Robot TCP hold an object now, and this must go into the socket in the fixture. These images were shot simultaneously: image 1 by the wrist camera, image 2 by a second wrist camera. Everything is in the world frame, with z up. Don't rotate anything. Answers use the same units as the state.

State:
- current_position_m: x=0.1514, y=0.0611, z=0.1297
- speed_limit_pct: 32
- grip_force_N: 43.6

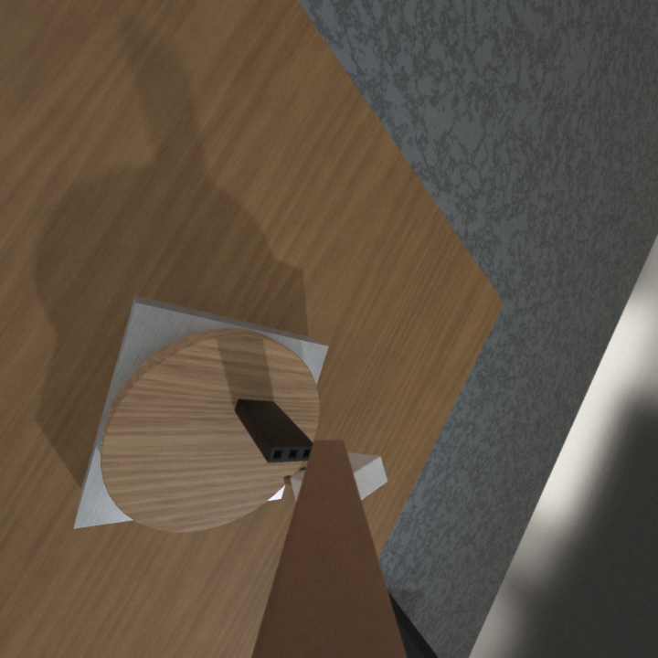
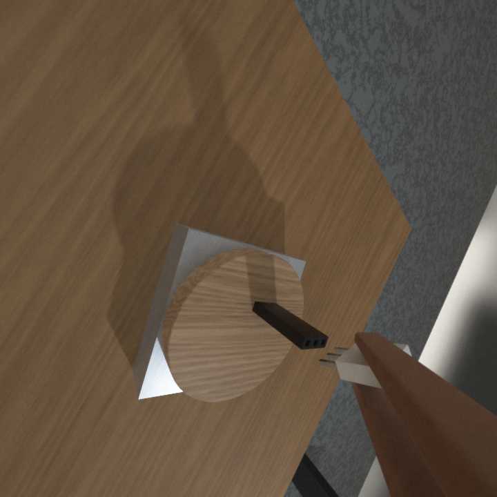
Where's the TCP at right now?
x=0.1514, y=0.0611, z=0.1297
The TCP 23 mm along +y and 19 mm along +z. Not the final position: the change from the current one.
x=0.0000, y=0.0230, z=0.0190
